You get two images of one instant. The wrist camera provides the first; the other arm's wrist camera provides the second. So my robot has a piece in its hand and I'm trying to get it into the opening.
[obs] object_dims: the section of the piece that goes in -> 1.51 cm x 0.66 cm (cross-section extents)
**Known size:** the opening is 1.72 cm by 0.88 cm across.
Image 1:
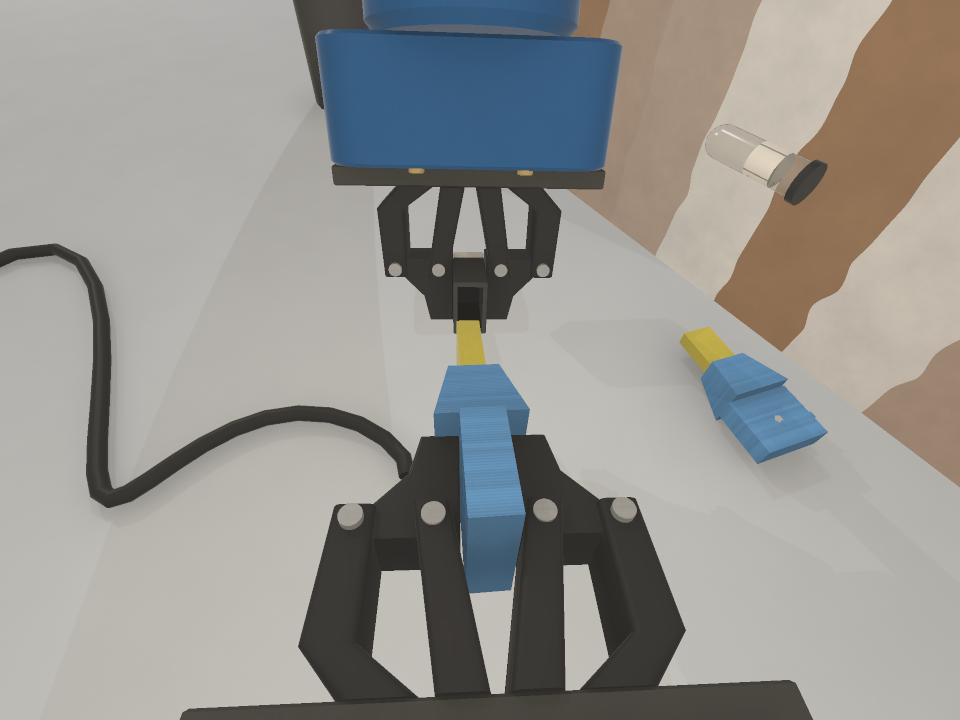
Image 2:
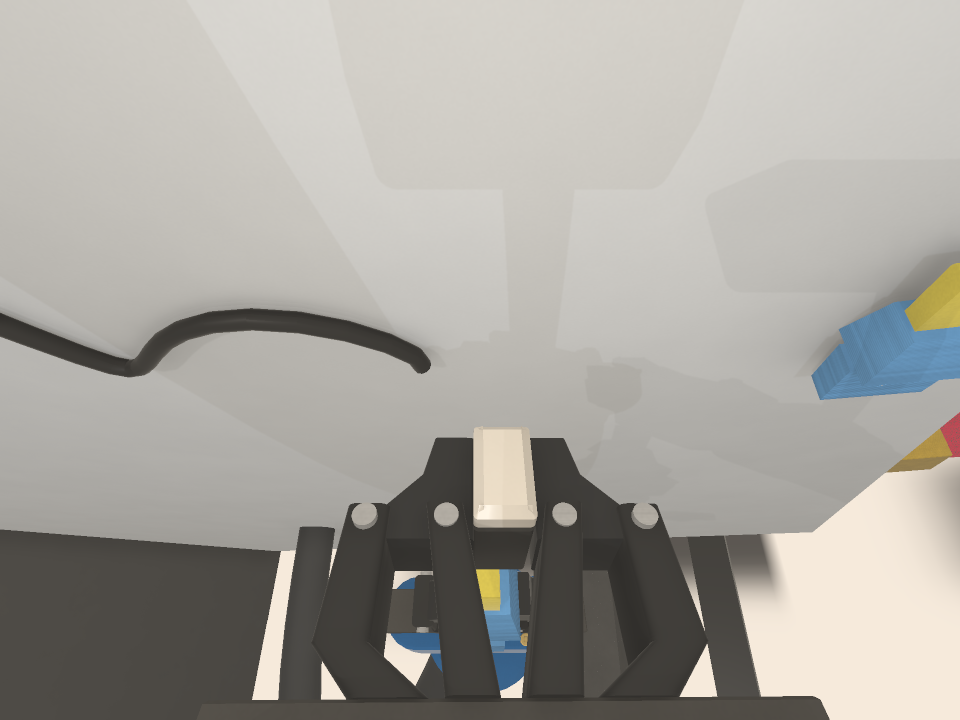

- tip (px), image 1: (467, 339)
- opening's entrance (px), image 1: (470, 309)
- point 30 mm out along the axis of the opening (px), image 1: (473, 358)
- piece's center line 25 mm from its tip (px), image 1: (473, 398)
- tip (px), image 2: (487, 568)
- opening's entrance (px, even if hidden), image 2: (497, 526)
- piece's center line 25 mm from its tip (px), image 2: (488, 585)
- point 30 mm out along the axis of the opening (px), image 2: (492, 567)
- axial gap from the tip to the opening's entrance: 23.4 mm
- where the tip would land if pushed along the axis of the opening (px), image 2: (490, 536)
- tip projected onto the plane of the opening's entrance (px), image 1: (465, 303)

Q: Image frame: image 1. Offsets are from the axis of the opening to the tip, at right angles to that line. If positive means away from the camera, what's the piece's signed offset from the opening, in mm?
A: -2.5 mm

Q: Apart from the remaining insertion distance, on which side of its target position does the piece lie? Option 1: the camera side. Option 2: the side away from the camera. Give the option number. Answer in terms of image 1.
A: 1

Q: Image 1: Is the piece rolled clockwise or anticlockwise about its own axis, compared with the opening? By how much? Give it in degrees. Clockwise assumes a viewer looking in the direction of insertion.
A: 0°

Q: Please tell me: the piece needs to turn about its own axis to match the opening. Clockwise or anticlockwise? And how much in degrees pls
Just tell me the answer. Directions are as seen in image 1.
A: 0°

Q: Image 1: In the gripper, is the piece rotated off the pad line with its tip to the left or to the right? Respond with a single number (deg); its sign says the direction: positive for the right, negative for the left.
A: -3

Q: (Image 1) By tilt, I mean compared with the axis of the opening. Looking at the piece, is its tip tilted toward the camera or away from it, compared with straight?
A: toward

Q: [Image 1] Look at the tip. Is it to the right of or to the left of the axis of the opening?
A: left
